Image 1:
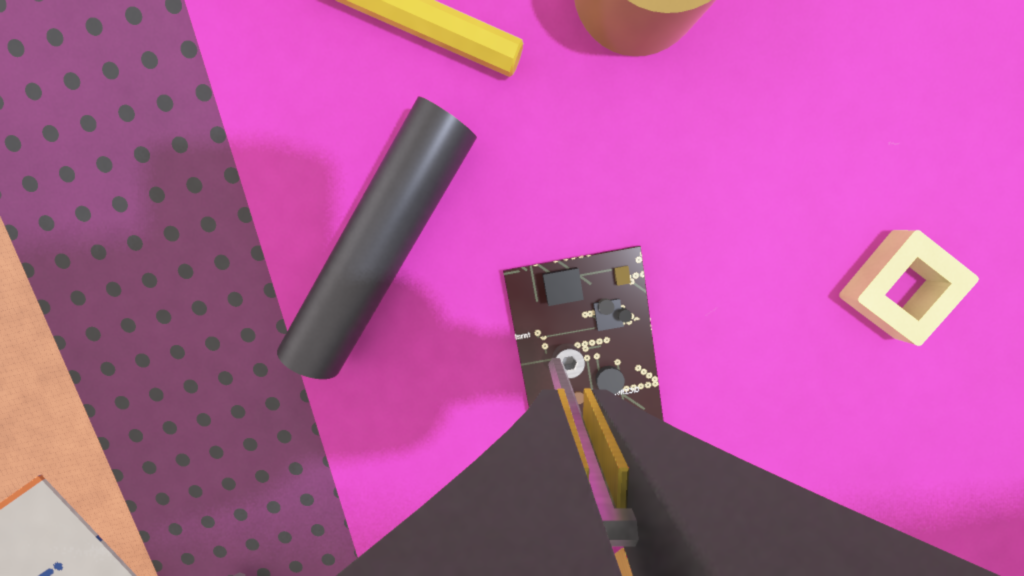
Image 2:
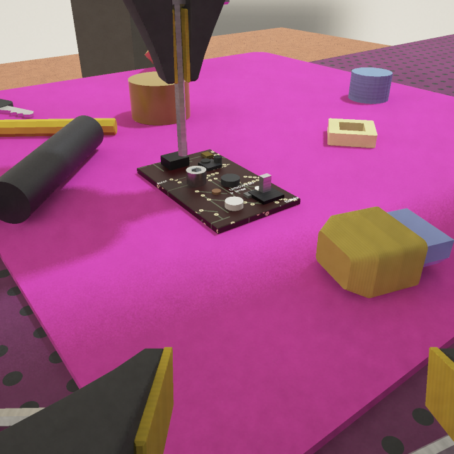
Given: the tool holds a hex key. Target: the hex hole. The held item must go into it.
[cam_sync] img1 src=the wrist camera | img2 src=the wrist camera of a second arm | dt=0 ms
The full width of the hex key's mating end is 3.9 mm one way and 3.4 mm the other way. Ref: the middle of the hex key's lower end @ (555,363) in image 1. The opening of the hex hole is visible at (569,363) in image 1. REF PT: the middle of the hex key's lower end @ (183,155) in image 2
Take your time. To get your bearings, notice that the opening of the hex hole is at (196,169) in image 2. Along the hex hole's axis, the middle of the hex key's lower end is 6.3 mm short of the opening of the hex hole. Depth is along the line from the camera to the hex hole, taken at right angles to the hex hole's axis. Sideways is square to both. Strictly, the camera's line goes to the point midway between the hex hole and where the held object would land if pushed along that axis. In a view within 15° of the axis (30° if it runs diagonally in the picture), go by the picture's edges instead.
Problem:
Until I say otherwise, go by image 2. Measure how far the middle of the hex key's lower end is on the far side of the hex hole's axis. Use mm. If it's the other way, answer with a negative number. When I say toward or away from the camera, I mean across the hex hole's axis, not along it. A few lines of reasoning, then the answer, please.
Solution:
Image 2: leading end at (183,155), hex hole at (196,169)
Image 1: leading end at (555,363), hex hole at (569,363)
Let g be the gap along the axis, d the offset away from image 2's camera, and s the offset to the right in image 2
s ≈ -5.0 mm
In image 2 it looks 6.0 mm out along the axis: 0.91 g + 0.41 d + 0.01 s = 6.0
In image 1 it looks -1.3 mm out along the axis: 0.36 g - 0.68 d + 0.63 s = -1.3
Solving: g = 6.4 mm, d = 0.6 mm
=> 0.6
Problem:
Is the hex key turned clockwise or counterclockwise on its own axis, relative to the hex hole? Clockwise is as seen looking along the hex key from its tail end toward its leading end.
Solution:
clockwise
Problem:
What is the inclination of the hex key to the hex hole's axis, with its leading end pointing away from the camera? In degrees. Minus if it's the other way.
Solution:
0
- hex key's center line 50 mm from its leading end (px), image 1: (596,492)
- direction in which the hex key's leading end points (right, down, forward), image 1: [0.00, -0.16, 0.99]
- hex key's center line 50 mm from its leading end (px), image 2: (176,20)
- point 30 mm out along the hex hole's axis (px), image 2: (193,96)
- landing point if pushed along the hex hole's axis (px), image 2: (183,169)
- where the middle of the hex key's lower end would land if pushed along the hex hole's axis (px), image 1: (553,356)
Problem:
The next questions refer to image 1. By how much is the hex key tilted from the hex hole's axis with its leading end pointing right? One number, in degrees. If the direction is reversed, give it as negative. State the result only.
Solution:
0
